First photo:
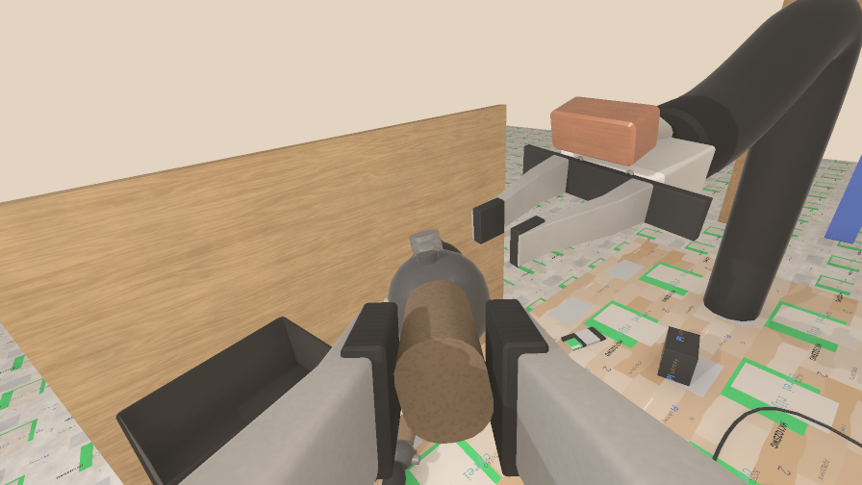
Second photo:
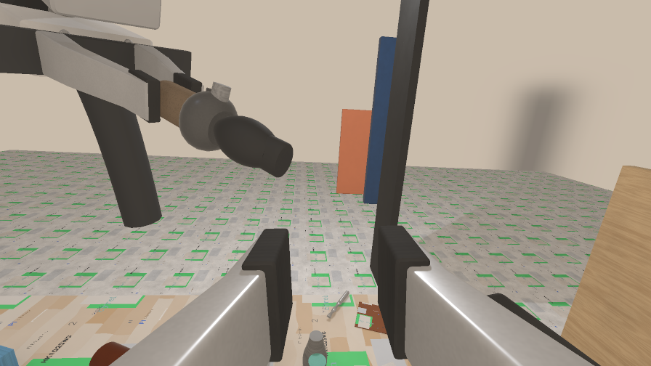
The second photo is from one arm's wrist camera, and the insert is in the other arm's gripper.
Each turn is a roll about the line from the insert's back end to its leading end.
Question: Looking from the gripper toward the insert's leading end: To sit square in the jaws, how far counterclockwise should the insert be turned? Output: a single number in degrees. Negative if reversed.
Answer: -11
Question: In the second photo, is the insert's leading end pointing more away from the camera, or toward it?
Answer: toward
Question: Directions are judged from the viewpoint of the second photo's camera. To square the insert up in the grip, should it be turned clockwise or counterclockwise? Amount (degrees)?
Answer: 11° counterclockwise
